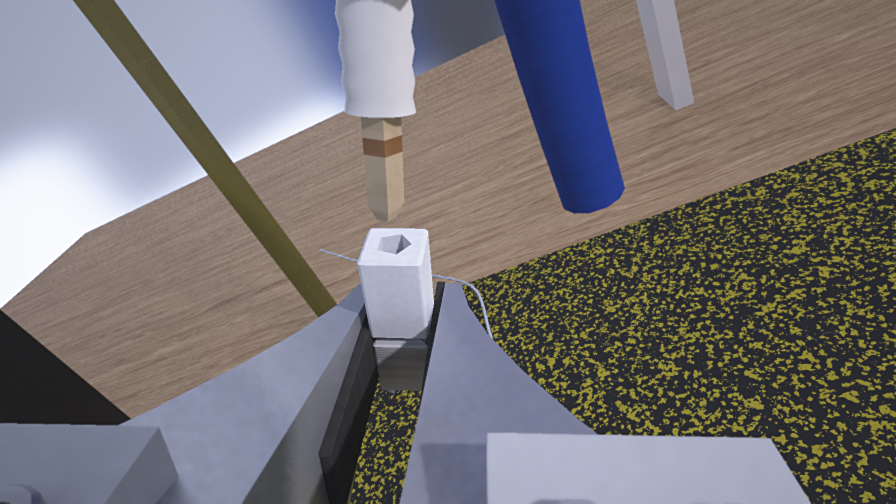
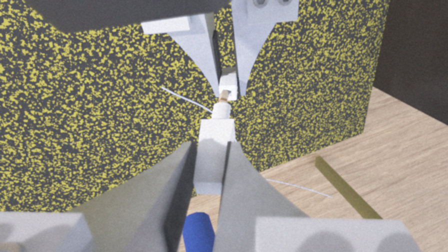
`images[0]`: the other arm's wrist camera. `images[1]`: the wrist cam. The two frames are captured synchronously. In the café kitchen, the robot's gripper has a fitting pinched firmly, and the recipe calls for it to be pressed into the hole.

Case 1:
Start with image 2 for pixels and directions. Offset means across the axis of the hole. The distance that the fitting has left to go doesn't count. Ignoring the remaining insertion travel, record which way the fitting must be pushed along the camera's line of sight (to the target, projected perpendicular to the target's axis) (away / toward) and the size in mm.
Away, 4.1 mm
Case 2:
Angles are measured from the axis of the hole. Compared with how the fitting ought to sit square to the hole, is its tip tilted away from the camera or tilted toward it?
Toward it
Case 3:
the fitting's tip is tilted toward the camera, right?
yes
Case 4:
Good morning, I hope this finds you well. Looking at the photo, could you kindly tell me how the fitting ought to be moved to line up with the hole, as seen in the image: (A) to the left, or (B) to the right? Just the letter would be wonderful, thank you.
B
